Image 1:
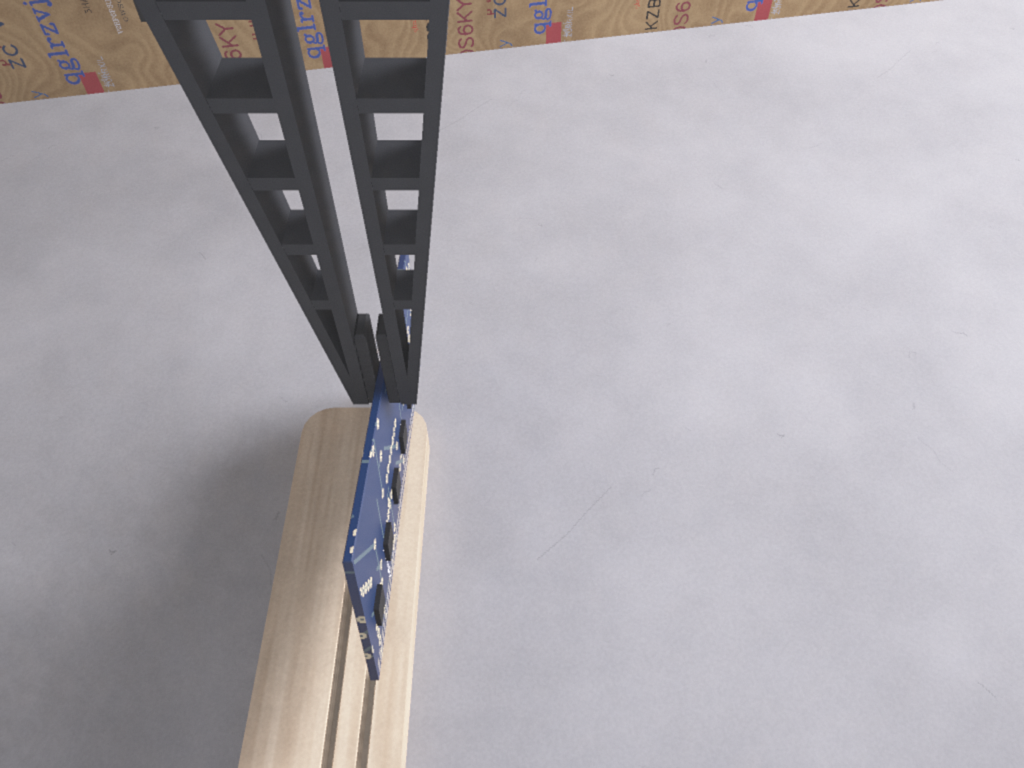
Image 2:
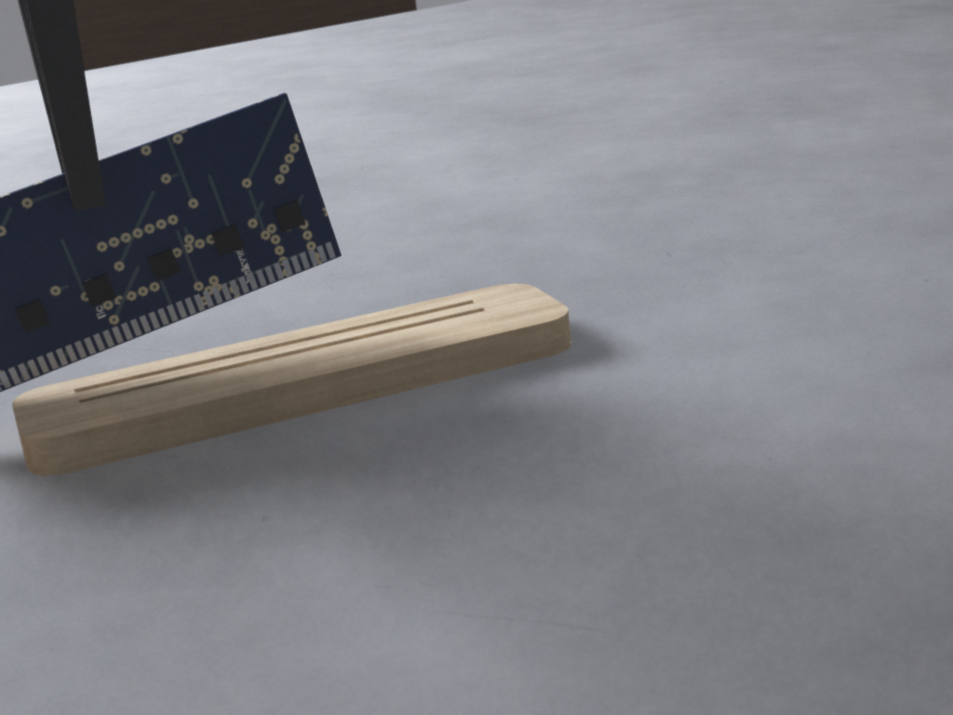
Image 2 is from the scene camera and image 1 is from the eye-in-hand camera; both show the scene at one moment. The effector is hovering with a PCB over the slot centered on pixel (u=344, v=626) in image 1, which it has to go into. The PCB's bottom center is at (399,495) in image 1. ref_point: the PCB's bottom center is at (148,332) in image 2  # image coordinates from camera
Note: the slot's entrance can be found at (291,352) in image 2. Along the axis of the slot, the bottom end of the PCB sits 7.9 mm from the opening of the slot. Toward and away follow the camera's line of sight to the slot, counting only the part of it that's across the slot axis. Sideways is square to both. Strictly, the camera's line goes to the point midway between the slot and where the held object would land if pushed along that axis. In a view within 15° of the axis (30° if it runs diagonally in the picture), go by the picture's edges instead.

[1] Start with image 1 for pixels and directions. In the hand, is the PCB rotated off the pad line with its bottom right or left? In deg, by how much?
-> 0 degrees
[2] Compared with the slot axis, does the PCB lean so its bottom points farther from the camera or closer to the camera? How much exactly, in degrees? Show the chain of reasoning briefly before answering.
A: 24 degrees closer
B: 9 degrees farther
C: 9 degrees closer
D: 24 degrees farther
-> If it were straight, the PCB would be seen about 31° from end-on
It's seen about 40° from end-on
Its top leans 40 - 31 = 9° farther from the camera, so its bottom points closer to the camera
Answer: C
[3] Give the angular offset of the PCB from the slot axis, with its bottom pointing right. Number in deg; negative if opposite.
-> -4
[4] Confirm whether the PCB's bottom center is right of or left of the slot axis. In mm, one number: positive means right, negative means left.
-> 19.5
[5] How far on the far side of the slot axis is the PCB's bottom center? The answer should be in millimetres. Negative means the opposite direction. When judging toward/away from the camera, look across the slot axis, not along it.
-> 21.2
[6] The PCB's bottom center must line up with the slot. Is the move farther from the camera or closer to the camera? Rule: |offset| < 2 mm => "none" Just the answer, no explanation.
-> closer
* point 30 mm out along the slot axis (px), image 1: (317,565)
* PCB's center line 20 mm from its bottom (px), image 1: (390,433)
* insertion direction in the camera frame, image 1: [0.00, 0.61, 0.79]
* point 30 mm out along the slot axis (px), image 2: (268,215)
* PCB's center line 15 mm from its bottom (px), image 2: (122,267)
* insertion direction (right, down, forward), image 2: [0.11, 0.93, 0.35]
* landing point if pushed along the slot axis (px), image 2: (155,367)
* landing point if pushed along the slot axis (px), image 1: (403,512)
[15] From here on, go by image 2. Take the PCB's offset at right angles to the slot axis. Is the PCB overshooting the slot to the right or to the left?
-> left
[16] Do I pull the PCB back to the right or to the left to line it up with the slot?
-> right
